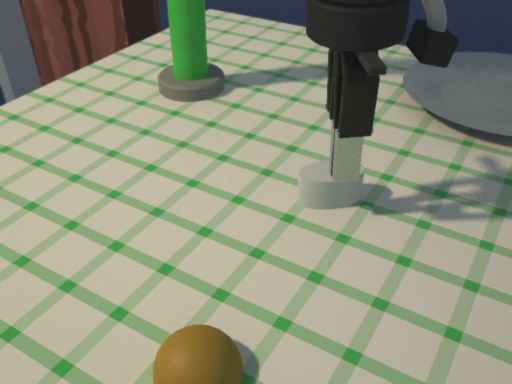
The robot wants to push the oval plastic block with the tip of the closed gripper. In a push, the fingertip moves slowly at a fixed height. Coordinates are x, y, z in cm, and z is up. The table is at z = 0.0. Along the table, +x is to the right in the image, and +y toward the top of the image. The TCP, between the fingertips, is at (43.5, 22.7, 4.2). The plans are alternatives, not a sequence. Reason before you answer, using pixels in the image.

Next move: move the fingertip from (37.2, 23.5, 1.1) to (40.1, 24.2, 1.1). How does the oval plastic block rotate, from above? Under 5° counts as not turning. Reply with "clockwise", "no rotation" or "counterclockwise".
Center of mass: (330, 184)
Path: (272, 198) to (302, 193)
The line of the push goes through the center of mass.
That leaves almost no lever to turn it.
Answer: no rotation

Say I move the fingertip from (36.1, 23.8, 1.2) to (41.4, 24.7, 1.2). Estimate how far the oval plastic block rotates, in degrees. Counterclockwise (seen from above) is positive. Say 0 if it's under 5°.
Center of mass: (330, 184)
Path: (260, 194) to (316, 188)
The line of the push goes through the center of mass.
That leaves almost no lever to turn it.
Answer: 0

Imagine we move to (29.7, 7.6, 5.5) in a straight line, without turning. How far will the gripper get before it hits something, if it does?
Path of the gripper's tip: (343, 175) to (164, 291)
Height above the table: 4.2 cm to 5.5 cm
Nothing is in the way.
Answer: All the way

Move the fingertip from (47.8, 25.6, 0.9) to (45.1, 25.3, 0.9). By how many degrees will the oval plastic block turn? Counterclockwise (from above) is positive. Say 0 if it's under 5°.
Center of mass: (330, 184)
Path: (380, 185) to (353, 187)
Looking along the push, its line passes 0.1 cm right of the center of mass.
That leaves almost no lever to turn it.
Answer: 0

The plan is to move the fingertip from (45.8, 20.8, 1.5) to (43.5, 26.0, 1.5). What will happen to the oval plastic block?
Center of mass: (330, 184)
Path: (369, 211) to (336, 179)
Looking along the push, its line passes 1.1 cm right of the center of mass.
Pushing on the right turns it counterclockwise.
Answer: It slides, and turns counterclockwise by about 40° (seen from above).

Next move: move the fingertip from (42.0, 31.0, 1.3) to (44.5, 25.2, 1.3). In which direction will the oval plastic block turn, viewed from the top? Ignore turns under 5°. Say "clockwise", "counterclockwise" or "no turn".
Center of mass: (330, 184)
Path: (315, 153) to (347, 184)
Looking along the push, its line passes 1.7 cm left of the center of mass.
Pushing on the left turns it clockwise.
Answer: clockwise

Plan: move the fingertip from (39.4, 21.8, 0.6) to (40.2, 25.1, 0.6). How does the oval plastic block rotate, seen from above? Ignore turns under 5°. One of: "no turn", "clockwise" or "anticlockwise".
Center of mass: (330, 184)
Path: (296, 213) to (302, 192)
Looking along the push, its line passes 2.6 cm left of the center of mass.
Pushing on the left turns it clockwise.
Answer: clockwise

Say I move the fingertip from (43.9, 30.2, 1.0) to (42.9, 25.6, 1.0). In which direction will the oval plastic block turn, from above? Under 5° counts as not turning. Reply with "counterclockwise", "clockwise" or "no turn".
Center of mass: (330, 184)
Path: (334, 160) to (330, 185)
The line of the push goes through the center of mass.
That leaves almost no lever to turn it.
Answer: no turn
